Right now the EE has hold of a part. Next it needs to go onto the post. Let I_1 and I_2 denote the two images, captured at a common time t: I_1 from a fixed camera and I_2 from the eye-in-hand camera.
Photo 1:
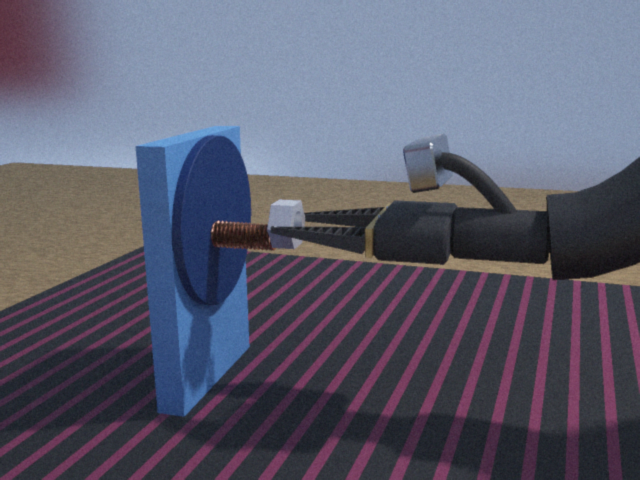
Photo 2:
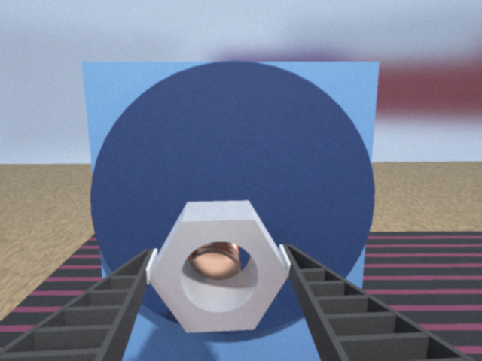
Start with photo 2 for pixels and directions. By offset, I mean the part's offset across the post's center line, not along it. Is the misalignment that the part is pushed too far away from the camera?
No
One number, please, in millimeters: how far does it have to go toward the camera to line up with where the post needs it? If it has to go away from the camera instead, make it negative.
-12.2 mm
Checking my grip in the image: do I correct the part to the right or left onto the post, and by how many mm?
Left, 2.5 mm
